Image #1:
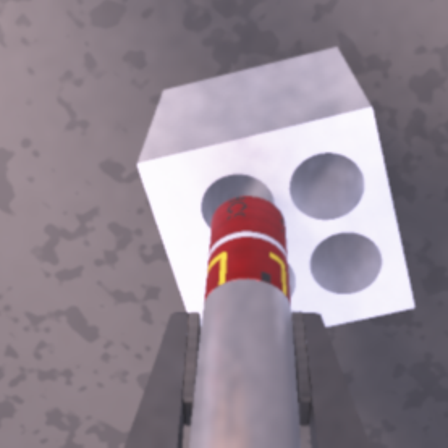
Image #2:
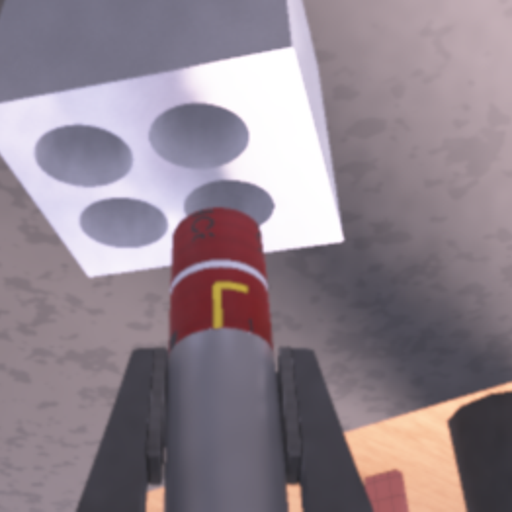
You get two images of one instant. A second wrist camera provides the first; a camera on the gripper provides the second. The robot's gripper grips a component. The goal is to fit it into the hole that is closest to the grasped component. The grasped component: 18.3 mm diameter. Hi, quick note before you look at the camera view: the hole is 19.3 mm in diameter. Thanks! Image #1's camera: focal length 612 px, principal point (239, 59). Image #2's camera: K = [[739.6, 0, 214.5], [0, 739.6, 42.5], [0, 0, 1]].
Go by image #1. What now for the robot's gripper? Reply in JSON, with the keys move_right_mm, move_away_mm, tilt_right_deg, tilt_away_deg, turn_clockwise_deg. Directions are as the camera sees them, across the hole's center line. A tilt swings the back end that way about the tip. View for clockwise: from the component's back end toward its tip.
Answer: {"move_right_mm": -2.6, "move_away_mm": -0.5, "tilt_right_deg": 1, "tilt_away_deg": -8, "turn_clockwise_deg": 0}
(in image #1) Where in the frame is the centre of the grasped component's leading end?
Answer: (248, 225)
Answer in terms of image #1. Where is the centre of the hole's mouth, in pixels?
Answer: (237, 207)
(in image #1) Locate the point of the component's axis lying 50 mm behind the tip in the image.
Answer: (245, 419)
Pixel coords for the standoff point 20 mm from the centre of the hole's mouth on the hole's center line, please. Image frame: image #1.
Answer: (237, 253)
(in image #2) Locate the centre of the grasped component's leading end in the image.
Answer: (217, 237)
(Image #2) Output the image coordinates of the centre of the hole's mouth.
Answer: (229, 207)
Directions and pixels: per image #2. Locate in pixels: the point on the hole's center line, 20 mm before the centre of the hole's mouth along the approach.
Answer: (230, 296)
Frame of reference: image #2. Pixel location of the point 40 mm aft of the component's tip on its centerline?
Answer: (223, 436)
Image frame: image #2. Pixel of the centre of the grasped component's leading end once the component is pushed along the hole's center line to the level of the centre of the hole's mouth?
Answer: (217, 206)
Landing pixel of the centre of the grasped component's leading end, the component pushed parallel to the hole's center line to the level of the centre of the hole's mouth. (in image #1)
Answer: (247, 209)
